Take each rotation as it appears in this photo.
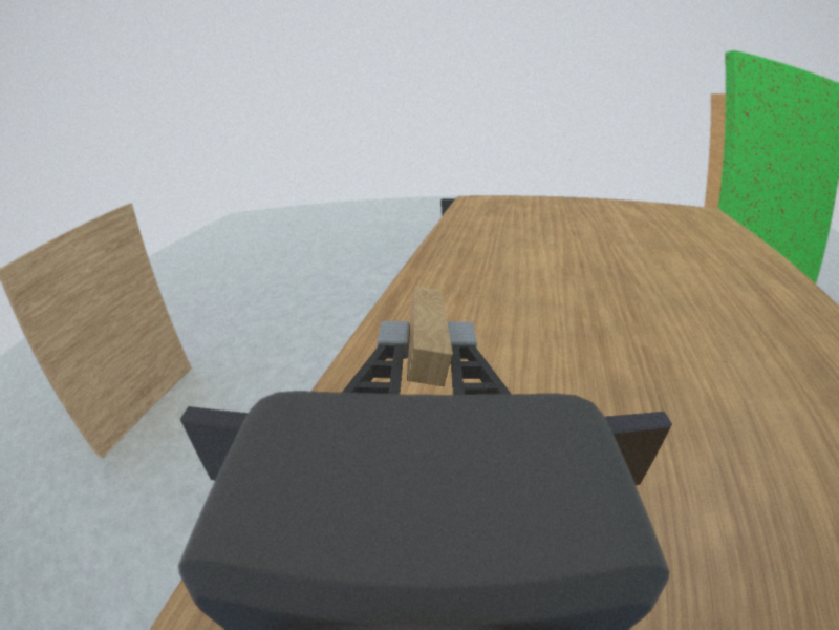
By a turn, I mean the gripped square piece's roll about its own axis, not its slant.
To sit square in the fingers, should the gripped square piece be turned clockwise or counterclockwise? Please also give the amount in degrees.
11° counterclockwise
